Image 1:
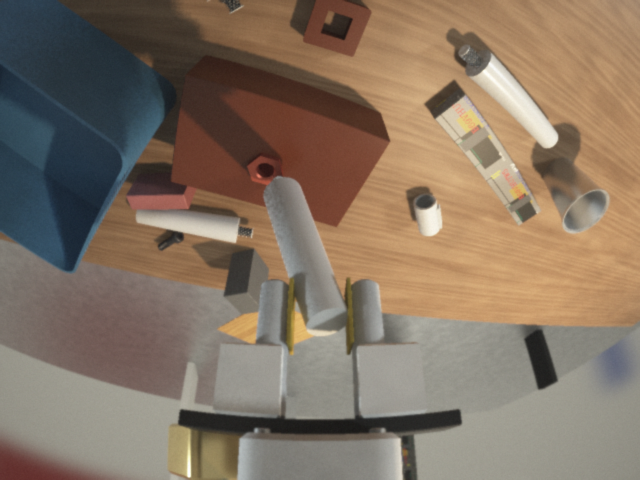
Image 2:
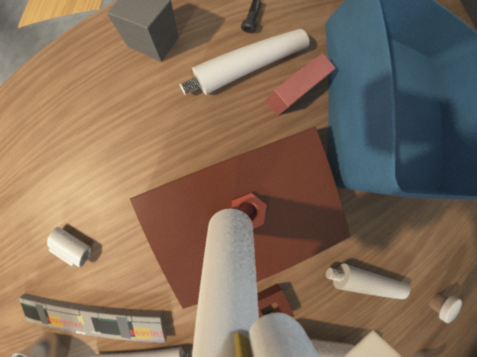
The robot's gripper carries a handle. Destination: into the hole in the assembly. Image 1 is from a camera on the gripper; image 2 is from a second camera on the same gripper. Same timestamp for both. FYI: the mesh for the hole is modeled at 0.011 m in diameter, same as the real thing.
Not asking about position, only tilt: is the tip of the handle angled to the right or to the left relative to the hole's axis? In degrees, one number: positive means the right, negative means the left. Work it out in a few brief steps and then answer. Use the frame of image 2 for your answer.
Tip at (231, 216)
50 mm back along its center line: (229, 275)
If it were straight, that would be at (243, 242)
The difference has a component of 14.1 px to the left
At about 2.69 px/mm, that's 14.1 / 2.69 = 5.2 mm
Its back end leans asin(5.2 / 50) = 6° that way, so its tip points to the right
Answer: 6
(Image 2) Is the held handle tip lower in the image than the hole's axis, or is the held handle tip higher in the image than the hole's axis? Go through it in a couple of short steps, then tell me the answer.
Tip at (231, 216), hole at (248, 212)
Gap along the axis ≈ 4.1 mm
Pushed straight in, it lands at (230, 215)
Its miss has a component of 2.1 px toward the bottom of the picture
Scale that way ≈ 1.69 px/mm
Offset = 2.1 / 1.69 = 1.2 mm
Answer: lower
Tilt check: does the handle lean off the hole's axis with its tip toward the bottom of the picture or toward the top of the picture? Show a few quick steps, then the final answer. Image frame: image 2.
Tip at (231, 216)
50 mm back along its center line: (229, 275)
If it were straight, that would be at (243, 242)
The difference has a component of 34.5 px toward the bottom of the picture
At about 2.47 px/mm, that's 34.5 / 2.47 = 14.0 mm
Its back end leans asin(14.0 / 50) = 16° that way, so its tip points toward the top of the picture
Answer: up
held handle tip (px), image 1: (278, 183)
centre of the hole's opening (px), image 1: (265, 171)
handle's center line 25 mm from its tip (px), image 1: (286, 204)
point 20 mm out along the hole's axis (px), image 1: (260, 191)
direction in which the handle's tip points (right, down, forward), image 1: [-0.27, -0.62, 0.74]
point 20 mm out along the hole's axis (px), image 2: (254, 219)
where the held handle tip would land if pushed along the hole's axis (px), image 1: (279, 179)
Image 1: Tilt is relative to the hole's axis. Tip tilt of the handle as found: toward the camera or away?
As found, the tip is tilted 11° away from the camera.
